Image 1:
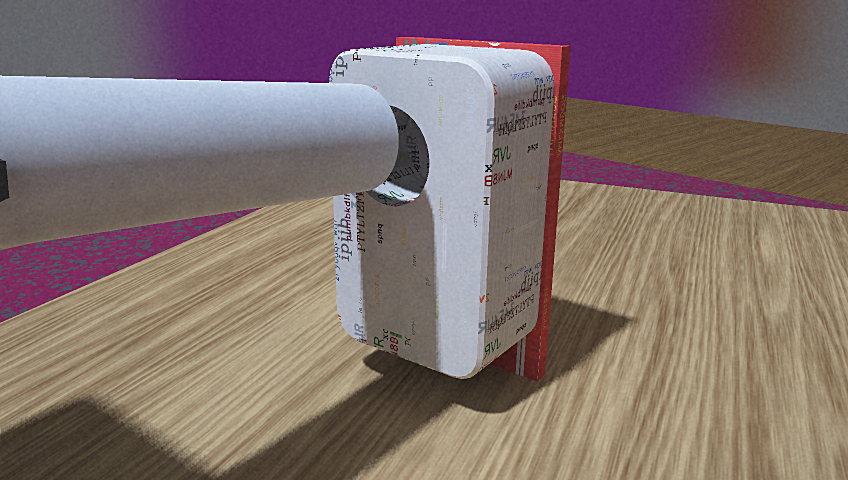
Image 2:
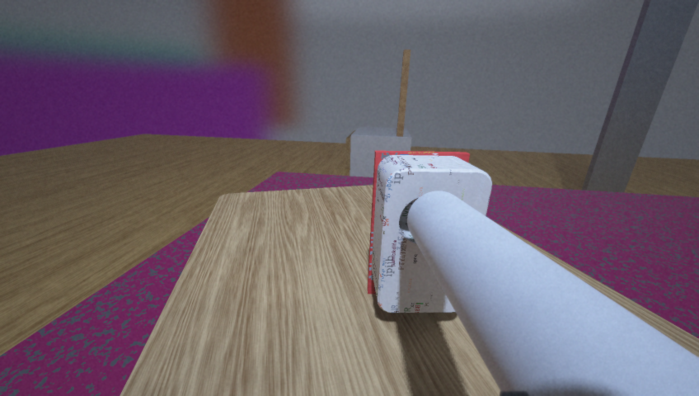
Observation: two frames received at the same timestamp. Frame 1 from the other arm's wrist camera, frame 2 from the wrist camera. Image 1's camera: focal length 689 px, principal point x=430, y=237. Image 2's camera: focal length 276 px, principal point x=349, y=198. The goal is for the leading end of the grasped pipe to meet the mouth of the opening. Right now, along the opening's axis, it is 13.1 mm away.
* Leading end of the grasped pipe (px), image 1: x=357, y=138
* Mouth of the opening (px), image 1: x=387, y=156
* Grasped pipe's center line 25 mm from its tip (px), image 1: x=285, y=143
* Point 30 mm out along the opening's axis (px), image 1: x=312, y=176
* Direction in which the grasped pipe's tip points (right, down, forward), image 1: [0.61, -0.16, 0.78]
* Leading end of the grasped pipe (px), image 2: x=436, y=219
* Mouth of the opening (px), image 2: x=425, y=221
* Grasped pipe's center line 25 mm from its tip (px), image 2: x=455, y=239
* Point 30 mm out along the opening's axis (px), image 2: x=445, y=250
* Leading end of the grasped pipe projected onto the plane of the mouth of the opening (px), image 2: x=428, y=208
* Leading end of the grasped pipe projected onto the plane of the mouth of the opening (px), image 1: x=388, y=131
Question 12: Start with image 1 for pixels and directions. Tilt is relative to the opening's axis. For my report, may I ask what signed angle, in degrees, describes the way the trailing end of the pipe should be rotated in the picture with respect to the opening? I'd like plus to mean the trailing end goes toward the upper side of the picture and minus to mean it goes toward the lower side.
-6.1°
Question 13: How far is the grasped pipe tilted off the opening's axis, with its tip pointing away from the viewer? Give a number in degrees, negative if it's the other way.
-0.2
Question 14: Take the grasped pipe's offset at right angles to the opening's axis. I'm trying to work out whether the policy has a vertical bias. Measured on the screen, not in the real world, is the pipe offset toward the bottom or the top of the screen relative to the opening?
Top
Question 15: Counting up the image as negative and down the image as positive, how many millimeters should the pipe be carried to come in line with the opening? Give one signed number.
+6.7 mm
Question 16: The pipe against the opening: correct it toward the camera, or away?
away
